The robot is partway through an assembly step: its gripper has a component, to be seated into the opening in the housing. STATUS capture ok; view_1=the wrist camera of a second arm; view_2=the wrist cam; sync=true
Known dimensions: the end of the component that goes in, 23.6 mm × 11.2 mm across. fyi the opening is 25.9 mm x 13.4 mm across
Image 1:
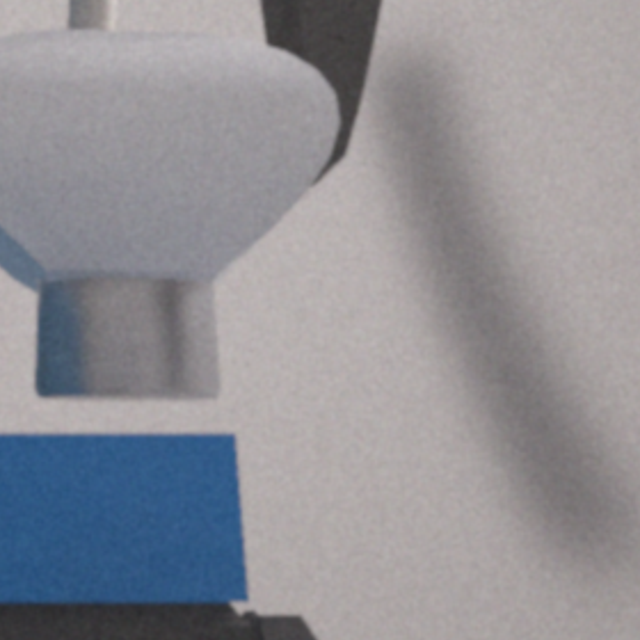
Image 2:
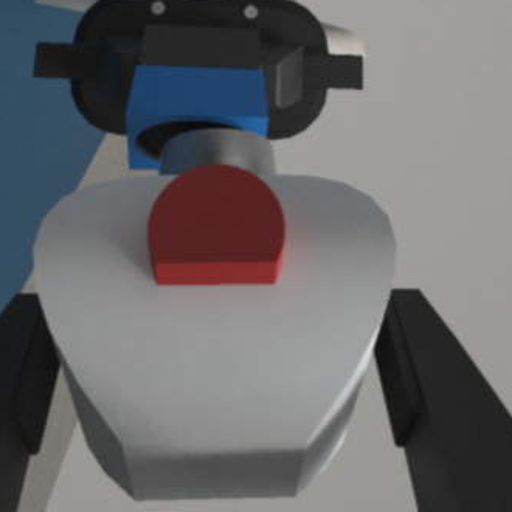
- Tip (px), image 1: (128,398)
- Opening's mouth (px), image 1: (91,434)
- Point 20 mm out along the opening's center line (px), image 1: (91,263)
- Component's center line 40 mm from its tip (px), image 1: (122,110)
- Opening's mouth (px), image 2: (196,144)
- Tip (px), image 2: (218,146)
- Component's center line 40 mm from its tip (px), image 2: (216,388)
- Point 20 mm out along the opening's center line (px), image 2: (191,233)
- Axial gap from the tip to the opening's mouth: 4.1 mm
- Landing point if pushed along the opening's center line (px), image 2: (218,130)
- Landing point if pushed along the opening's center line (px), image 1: (129,434)
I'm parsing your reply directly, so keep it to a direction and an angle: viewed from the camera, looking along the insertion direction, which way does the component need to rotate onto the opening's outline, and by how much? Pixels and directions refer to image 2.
clockwise 3°
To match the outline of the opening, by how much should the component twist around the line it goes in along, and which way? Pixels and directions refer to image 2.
Clockwise, 3°.
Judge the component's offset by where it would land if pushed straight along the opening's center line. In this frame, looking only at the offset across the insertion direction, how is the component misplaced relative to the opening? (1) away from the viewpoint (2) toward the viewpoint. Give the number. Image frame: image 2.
2
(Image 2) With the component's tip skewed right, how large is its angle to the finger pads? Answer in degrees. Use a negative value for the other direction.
0
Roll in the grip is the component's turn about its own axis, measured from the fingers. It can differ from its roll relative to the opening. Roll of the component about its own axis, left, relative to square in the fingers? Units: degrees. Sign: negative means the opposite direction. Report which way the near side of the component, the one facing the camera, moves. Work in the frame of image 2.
0
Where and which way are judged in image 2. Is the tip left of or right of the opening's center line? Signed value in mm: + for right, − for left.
+4.7
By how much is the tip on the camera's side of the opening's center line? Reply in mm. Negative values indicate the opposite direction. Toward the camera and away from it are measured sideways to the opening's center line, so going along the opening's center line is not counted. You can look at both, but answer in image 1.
-4.6
